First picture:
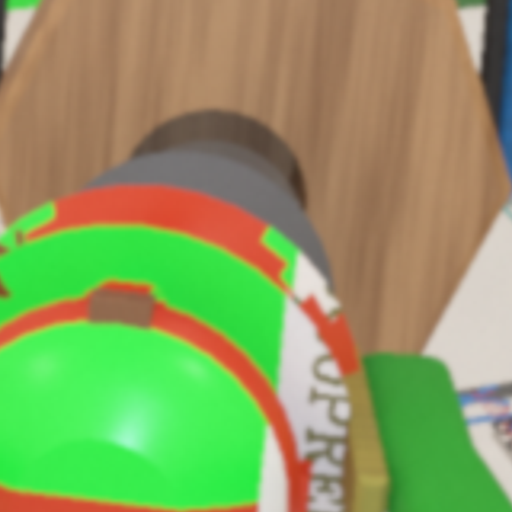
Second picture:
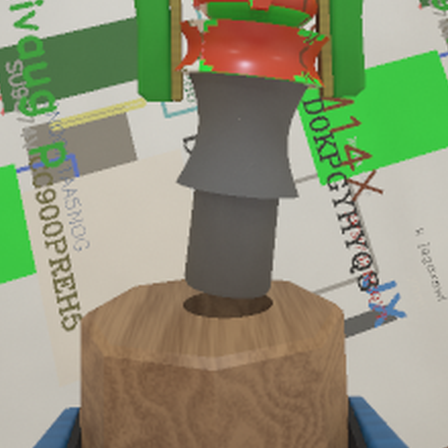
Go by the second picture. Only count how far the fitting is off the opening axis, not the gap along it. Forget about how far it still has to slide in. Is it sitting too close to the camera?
No
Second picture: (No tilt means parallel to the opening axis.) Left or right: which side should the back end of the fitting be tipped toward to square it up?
Left
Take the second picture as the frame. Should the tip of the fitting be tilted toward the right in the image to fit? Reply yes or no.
yes
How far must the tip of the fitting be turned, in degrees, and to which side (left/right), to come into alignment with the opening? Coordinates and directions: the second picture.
8 degrees, right
